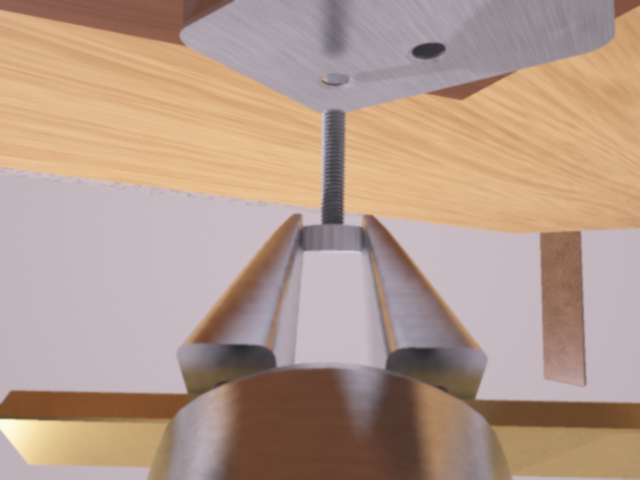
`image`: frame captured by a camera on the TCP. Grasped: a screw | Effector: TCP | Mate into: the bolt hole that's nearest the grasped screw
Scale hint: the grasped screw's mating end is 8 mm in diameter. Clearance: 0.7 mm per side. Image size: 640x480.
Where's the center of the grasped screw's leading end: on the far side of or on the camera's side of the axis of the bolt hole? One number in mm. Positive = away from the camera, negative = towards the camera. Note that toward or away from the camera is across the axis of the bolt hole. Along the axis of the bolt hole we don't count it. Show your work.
Leading end at (333, 112), bolt hole at (335, 82)
Gap along the axis ≈ 10.4 mm
Pushed straight in, it lands at (334, 81)
Its miss has a component of 0.4 px towards the camera
Scale that way ≈ 1.34 px/mm
Offset = 0.4 / 1.34 = 0.3 mm
Answer: -0.3
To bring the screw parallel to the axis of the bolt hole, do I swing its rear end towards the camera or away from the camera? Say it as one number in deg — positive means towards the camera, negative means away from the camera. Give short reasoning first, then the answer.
Leading end at (333, 112)
30 mm back along its center line: (332, 203)
If it were straight, that would be at (332, 203)
The difference has a component of 0.0 px towards the camera
At about 0.46 px/mm, that's 0.0 / 0.46 = 0.0 mm
Its rear end leans asin(0.0 / 30) = 0° that way
Answer: 0
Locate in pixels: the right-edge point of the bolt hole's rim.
(349, 82)
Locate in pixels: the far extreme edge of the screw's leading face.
(333, 116)
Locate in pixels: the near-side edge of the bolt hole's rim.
(335, 75)
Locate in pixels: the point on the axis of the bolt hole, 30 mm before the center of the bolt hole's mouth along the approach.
(334, 171)
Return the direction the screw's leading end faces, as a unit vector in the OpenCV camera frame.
[0.01, -1.00, 0.08]
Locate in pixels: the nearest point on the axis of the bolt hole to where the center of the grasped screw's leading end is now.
(335, 112)
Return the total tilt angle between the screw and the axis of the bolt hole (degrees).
0
